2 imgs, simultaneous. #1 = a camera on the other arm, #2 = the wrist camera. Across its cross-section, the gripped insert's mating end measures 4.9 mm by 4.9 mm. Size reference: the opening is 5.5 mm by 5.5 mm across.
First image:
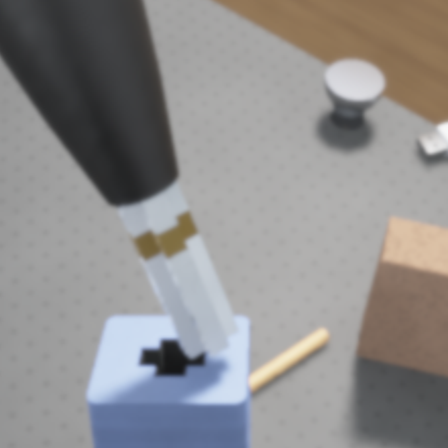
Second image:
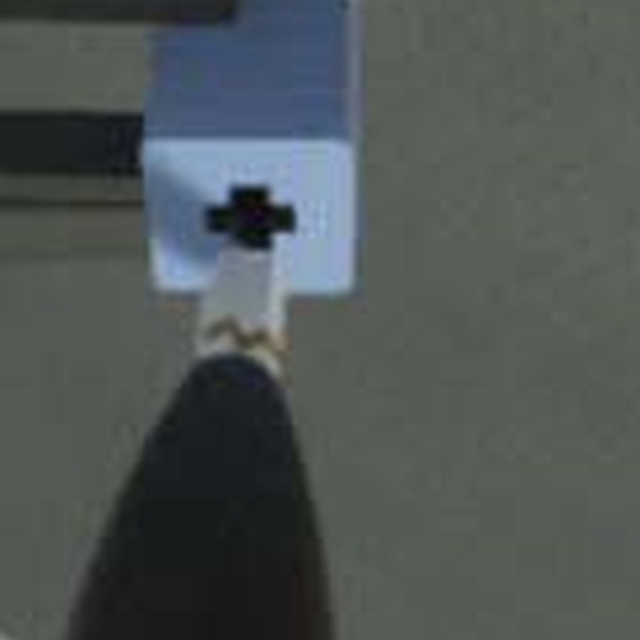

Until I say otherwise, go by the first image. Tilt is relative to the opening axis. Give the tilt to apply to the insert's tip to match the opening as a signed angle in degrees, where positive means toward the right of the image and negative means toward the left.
-18°

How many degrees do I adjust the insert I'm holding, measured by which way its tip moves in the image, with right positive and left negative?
-18°

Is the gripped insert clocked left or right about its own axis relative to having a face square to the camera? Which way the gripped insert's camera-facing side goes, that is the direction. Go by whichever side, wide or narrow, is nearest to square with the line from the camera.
Right

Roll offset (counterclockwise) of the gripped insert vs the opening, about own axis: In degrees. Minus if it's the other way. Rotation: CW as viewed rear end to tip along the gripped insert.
25

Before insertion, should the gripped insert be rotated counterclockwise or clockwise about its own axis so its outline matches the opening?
Clockwise
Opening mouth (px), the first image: [172, 356]
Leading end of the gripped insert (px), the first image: [211, 341]
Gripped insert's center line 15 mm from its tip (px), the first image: [144, 190]
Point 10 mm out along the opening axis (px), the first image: [165, 256]
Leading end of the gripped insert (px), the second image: [245, 278]
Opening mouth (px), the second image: [250, 218]
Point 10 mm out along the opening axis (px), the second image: [244, 333]
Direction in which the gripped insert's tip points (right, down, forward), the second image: [-0.01, -0.55, 0.83]
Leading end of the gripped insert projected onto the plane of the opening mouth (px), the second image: [247, 257]
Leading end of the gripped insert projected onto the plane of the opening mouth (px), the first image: [212, 359]
